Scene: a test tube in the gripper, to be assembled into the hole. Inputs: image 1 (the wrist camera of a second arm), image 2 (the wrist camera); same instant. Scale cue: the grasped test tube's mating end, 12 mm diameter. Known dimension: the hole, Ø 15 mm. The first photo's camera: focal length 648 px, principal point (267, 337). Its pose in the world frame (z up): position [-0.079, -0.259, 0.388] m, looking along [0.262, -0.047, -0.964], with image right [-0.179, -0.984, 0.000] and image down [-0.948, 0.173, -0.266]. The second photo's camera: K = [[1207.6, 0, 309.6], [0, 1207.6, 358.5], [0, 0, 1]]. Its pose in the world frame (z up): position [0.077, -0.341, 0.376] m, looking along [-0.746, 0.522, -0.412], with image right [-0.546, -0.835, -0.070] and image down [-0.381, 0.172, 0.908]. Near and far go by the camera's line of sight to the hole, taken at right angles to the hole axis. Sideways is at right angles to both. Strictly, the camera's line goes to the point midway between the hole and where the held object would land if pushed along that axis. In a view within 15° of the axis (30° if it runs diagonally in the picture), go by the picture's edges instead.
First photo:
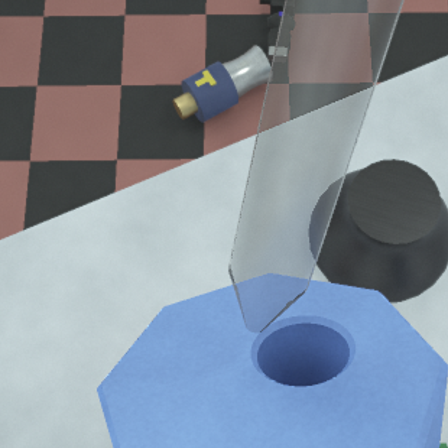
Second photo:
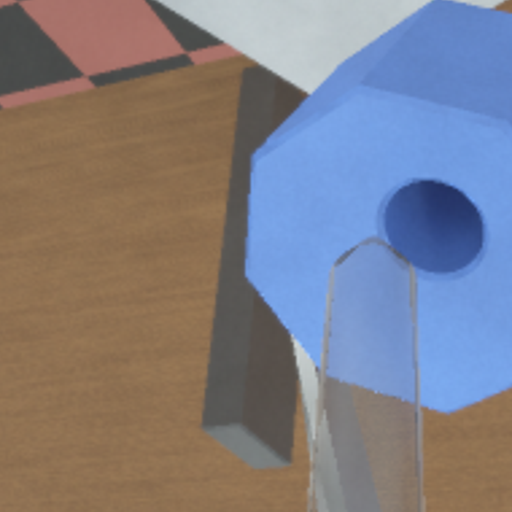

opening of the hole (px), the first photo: (302, 348)
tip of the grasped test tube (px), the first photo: (254, 326)
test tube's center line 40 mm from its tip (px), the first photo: (321, 80)
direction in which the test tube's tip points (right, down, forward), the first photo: [-0.21, 0.69, 0.69]
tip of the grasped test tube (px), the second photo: (373, 245)
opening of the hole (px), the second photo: (431, 230)
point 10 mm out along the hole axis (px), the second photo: (410, 264)
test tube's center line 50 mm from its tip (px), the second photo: (367, 466)
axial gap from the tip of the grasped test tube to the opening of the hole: 4.7 mm
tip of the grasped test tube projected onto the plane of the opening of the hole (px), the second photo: (383, 230)
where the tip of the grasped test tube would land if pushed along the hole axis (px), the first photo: (258, 348)

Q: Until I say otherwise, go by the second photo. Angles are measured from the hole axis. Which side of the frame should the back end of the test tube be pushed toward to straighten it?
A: Left

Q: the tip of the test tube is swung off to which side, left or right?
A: left

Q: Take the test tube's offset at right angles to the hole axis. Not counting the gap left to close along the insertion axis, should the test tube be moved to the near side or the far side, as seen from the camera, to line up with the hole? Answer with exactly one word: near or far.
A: near

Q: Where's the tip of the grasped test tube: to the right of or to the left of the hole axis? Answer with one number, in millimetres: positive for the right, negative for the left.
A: -5.8

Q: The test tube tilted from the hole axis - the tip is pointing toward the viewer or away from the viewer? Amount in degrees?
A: away, 10°

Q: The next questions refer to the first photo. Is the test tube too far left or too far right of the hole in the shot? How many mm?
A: Left, 7.1 mm

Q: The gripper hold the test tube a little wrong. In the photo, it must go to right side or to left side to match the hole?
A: Right side
